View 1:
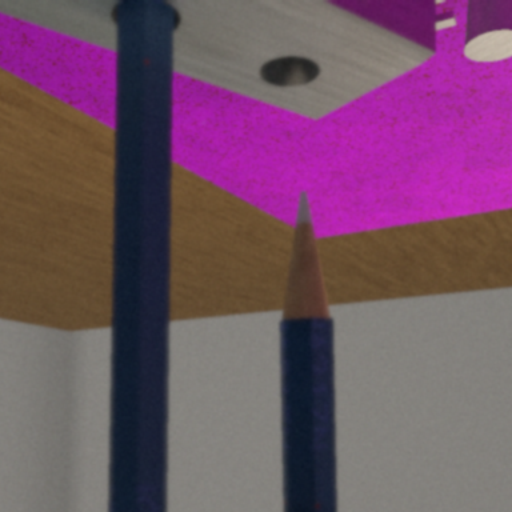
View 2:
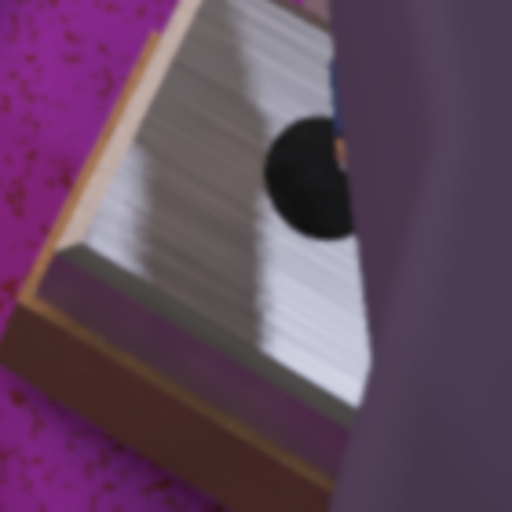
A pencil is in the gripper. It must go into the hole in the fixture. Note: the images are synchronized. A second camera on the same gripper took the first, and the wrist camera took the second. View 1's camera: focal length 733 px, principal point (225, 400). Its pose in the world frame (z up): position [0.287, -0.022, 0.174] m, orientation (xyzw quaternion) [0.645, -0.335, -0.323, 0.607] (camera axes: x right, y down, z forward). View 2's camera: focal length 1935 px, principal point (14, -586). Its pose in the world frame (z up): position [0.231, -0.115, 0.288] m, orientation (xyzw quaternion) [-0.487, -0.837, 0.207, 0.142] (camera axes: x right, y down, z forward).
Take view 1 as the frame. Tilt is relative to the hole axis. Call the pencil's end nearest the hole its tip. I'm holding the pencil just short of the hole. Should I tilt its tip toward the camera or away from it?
Away from the camera.

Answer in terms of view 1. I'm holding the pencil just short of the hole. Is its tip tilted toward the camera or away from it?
Toward the camera.

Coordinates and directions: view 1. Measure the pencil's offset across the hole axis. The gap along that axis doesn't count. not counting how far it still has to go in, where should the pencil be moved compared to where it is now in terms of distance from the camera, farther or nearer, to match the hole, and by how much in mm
farther, 1 mm

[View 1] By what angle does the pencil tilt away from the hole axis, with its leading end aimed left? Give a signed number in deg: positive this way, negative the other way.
1

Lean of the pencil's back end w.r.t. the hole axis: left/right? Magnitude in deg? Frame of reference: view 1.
right, 1°

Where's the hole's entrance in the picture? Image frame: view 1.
(289, 72)

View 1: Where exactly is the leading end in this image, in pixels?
(303, 191)

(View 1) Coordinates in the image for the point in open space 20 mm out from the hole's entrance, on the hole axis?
(289, 190)

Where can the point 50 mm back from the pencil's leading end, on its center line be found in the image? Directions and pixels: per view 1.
(309, 500)

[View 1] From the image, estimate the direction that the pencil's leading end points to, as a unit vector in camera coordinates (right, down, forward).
[-0.02, -1.00, -0.01]

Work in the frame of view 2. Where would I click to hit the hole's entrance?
(323, 177)

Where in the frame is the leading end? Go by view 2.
(346, 165)

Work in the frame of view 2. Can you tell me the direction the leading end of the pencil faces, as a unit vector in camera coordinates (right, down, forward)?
[0.00, 0.54, 0.84]

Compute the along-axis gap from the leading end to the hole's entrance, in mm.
21 mm

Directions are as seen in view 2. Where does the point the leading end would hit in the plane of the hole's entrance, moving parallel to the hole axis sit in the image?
(300, 201)

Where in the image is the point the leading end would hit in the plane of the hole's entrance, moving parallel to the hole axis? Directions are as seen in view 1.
(303, 67)

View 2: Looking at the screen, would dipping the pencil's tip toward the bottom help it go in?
No
